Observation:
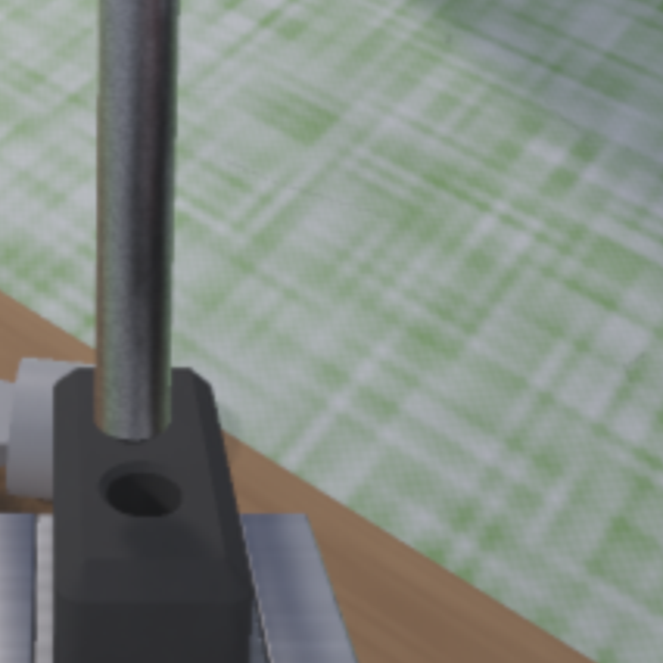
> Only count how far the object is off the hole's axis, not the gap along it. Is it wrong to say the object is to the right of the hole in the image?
Yes
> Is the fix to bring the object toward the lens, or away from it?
Away from the lens, 1 mm.
